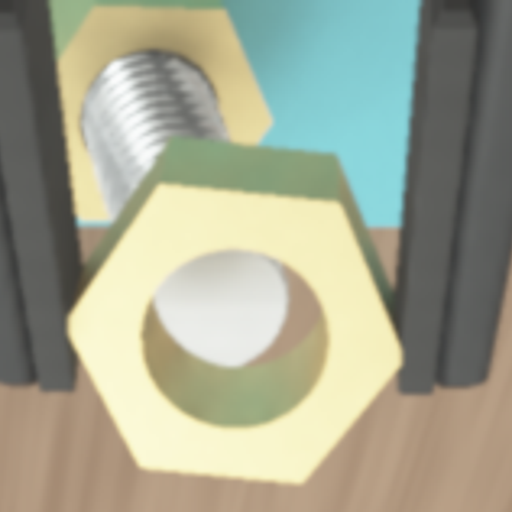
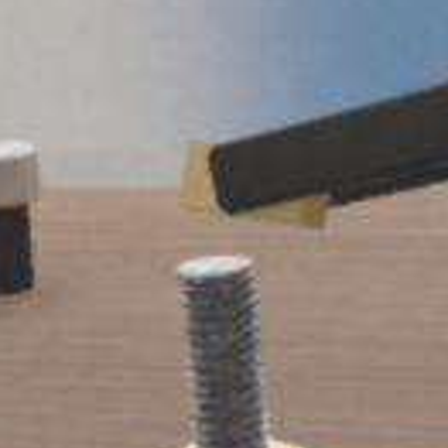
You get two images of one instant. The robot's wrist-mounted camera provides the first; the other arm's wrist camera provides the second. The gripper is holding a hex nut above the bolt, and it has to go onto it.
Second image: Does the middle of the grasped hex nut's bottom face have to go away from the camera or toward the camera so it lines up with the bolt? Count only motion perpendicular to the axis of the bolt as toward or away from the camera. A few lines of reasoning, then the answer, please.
The second image: leading end at [251, 219], bolt at [214, 264]
The first image: leading end at [239, 283], bolt at [215, 310]
Let g be the gap along the axis, d the offset away from the second image's camera, and s the offset to the right in the second image
s ≈ 5.1 mm
In the second image it looks 5.1 mm out along the axis: 0.98 g + 0.21 d = 5.1
In the first image it looks 1.8 mm across the axis (right is positive): -1.0 d + 0.01 s = 1.8
Solving: g = 5.6 mm, d = -1.7 mm
Final answer: away
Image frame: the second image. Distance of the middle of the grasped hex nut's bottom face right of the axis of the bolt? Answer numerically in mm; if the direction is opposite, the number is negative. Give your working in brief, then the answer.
Leading end at [251, 219], bolt at [214, 264]
Gap along the axis ≈ 5.6 mm
Pushed straight on, it lands at [255, 263]
Its miss has a component of 41.1 px right
Scale that way ≈ 8.08 px/mm
Offset = 41.1 / 8.08 = 5.1 mm
Final answer: 5.1
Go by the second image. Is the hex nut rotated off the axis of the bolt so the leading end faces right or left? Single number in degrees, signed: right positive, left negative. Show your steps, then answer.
Leading end at [251, 219]
10 mm back along its center line: [264, 139]
If it were straight, that would be at [244, 139]
The difference has a component of 20.0 px right
At about 8.16 px/mm, that's 20.0 / 8.16 = 2.5 mm
Its back end leans asin(2.5 / 10) = 14° that way, so its leading end points left
Final answer: -14
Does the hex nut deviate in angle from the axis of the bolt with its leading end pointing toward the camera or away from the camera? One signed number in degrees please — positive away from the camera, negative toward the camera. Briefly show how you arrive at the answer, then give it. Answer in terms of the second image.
If it were straight, the hex nut would be seen about 79° from end-on
It's seen about 89° from end-on
Its back end leans 89 - 79 = 10° away from the camera, so its leading end points toward the camera
Final answer: -10
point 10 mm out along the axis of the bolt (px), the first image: [248, 404]
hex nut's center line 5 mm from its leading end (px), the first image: [236, 316]
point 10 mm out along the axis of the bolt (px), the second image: [207, 185]
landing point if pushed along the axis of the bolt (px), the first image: [221, 232]
